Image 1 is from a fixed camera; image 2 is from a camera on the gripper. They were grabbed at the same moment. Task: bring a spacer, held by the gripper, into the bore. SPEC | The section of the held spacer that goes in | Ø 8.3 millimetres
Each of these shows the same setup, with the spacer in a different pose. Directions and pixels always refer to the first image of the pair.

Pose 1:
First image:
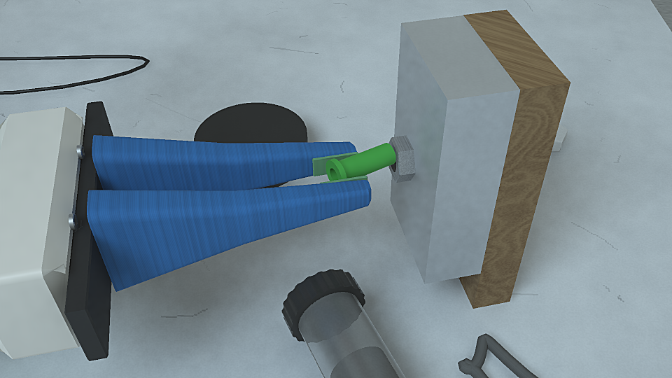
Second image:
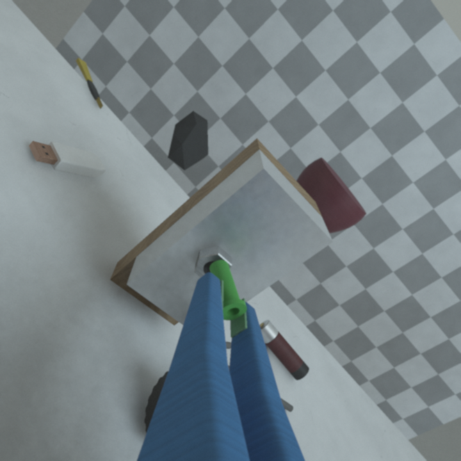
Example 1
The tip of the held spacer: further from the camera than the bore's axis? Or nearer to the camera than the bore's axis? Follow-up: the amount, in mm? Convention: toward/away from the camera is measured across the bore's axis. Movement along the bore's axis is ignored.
2 mm nearer
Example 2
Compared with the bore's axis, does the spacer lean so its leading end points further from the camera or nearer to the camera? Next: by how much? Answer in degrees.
16 degrees further

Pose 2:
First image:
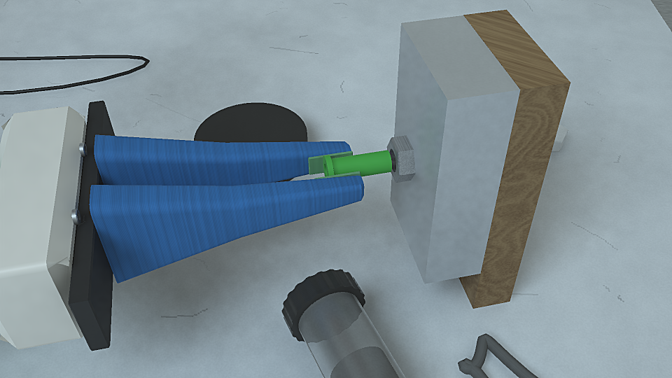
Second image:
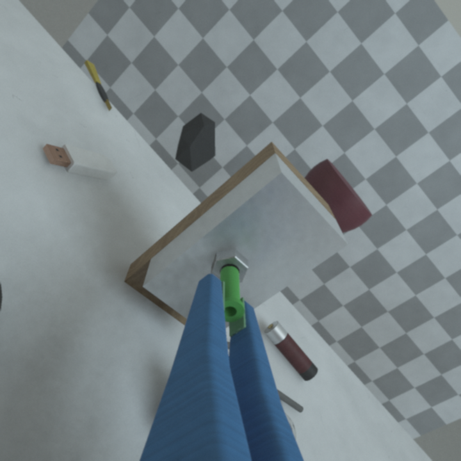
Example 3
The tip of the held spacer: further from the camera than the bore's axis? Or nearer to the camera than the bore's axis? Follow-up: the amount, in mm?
0 mm
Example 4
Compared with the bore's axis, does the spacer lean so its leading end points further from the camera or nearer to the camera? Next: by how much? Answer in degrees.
0 degrees

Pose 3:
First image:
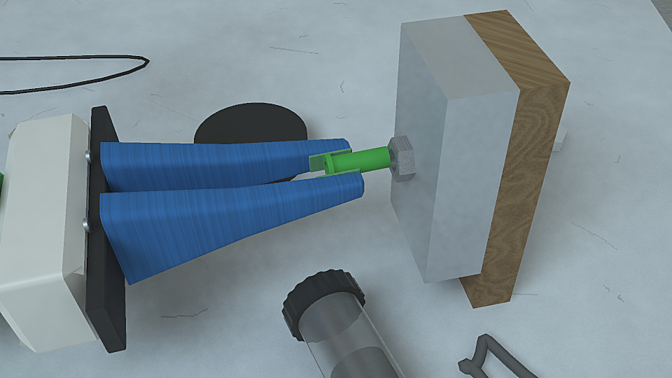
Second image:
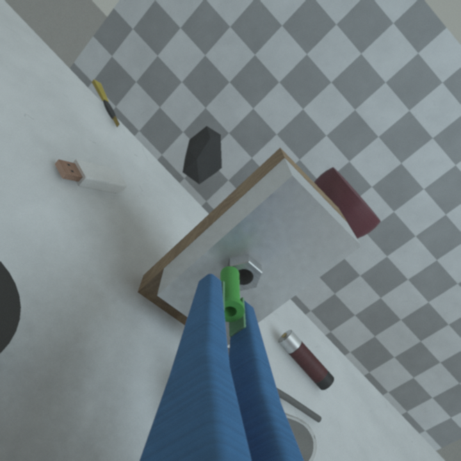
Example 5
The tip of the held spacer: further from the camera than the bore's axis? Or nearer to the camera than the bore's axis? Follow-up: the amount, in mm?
6 mm further
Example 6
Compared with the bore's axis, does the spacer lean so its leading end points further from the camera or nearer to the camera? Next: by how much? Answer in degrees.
0 degrees

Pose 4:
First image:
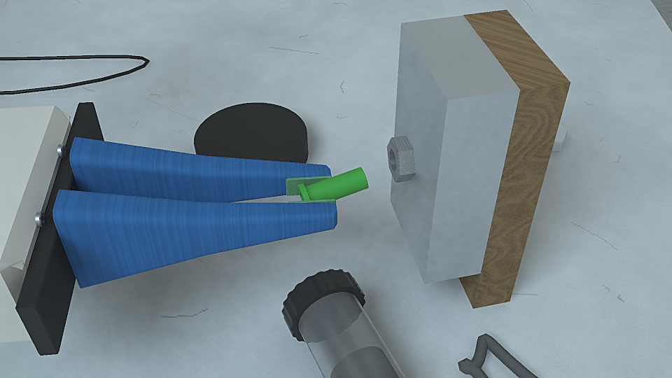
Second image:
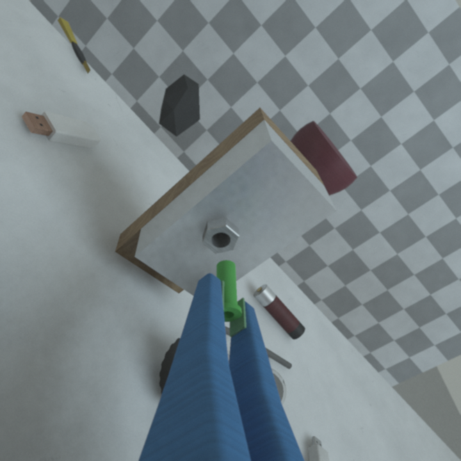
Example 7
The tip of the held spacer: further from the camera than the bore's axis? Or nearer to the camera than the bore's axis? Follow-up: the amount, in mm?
2 mm nearer
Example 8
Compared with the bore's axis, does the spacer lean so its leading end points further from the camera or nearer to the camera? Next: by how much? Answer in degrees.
0 degrees

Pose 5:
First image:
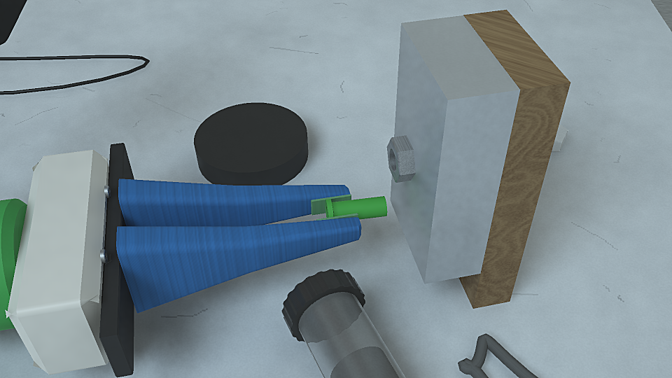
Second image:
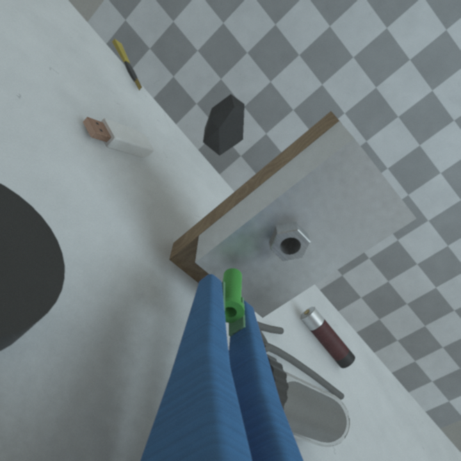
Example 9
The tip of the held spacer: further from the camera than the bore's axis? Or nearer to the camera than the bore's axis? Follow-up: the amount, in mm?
23 mm further
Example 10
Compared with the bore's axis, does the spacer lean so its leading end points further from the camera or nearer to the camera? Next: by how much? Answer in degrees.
3 degrees nearer
